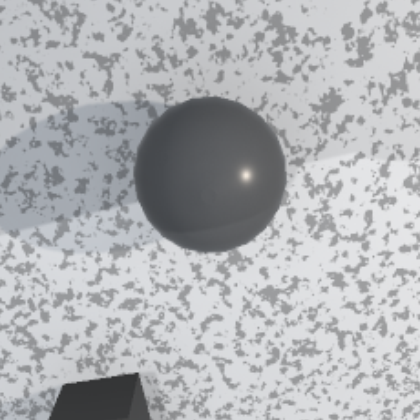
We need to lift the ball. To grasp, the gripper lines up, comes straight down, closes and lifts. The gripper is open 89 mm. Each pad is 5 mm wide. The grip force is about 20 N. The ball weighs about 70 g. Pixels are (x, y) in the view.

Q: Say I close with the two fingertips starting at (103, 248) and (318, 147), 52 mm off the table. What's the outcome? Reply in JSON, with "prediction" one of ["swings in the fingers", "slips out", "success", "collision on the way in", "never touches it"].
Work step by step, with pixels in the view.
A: Way in: clear.
The fingers overlap it by 8 mm from their tips.
They meet a corner or a slope.
That's too steep for friction to hold.
Answer: {"prediction": "slips out"}
